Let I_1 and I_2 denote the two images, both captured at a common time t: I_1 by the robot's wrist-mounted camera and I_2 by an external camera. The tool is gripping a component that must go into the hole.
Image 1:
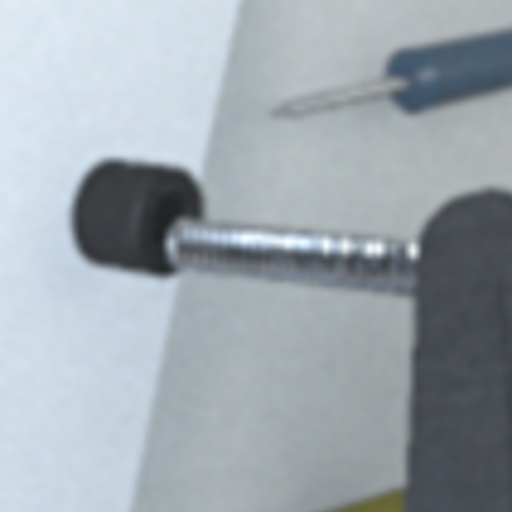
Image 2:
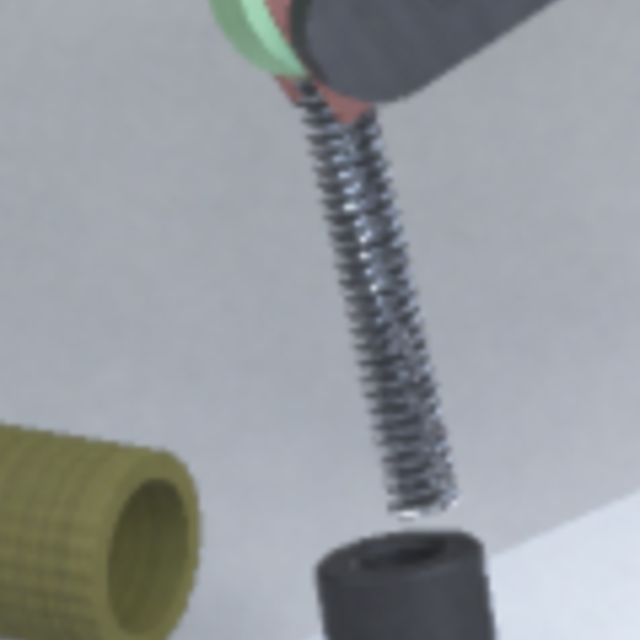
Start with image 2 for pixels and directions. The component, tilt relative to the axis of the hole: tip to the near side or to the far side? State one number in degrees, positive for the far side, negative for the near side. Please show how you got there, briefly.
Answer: Tip at (424, 505)
20 mm back along its center line: (359, 205)
If it were straight, that would be at (376, 200)
The difference has a component of 1.3 px to the near side
At about 3.34 px/mm, that's 1.3 / 3.34 = 0.4 mm
Its tail end leans asin(0.4 / 20) = 1° that way, so its tip points to the far side
Answer: 1
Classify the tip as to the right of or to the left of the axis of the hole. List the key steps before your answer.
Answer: Tip at (424, 505), hole at (397, 553)
Gap along the axis ≈ 2.6 mm
Pushed straight in, it lands at (430, 545)
Its miss has a component of 34.1 px right
Scale that way ≈ 15.73 px/mm
Offset = 34.1 / 15.73 = 2.2 mm
Answer: Right
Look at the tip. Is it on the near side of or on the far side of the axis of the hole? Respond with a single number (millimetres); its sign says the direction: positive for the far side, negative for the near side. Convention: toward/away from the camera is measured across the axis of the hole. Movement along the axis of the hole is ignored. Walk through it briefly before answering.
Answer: Image 2: tip at (424, 505), hole at (397, 553)
Image 1: tip at (183, 244), hole at (173, 222)
Let g be the gap along the axis, d the offset away from image 2's camera, and s the offset to the right in image 2
s ≈ 2.2 mm
In image 2 it looks 2.7 mm out along the axis: 0.96 g + 0.27 d = 2.7
In image 1 it looks 1.9 mm across the axis (down is positive): 0.75 d + 0.66 s = 1.9
Solving: g = 2.6 mm, d = 0.6 mm
Answer: 0.6
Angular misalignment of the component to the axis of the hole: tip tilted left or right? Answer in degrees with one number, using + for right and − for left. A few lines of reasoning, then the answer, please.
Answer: Tip at (424, 505)
20 mm back along its center line: (359, 205)
If it were straight, that would be at (376, 200)
The difference has a component of 17.3 px left
At about 16.03 px/mm, that's 17.3 / 16.03 = 1.1 mm
Its tail end leans asin(1.1 / 20) = 3° that way, so its tip points right
Answer: 3
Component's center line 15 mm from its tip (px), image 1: (323, 259)
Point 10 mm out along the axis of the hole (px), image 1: (259, 236)
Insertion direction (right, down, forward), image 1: [-0.84, -0.15, 0.53]
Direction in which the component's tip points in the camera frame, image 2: [0.19, 0.93, 0.31]
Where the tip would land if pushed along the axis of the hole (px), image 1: (161, 240)
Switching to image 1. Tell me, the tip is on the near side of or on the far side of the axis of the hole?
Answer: Near side
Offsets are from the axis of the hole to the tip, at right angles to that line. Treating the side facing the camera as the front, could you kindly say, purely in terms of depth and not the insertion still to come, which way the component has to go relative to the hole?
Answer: Toward the back
